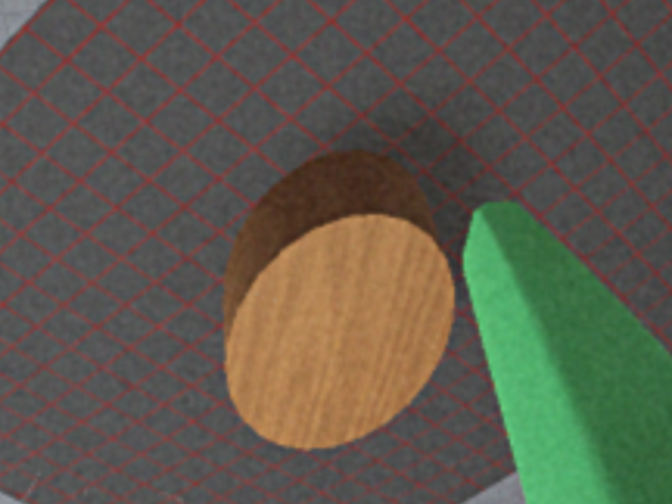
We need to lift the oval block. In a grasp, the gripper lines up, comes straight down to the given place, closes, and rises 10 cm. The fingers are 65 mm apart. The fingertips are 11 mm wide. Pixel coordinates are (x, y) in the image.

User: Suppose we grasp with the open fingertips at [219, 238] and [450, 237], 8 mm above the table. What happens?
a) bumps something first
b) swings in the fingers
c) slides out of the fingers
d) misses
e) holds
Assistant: e
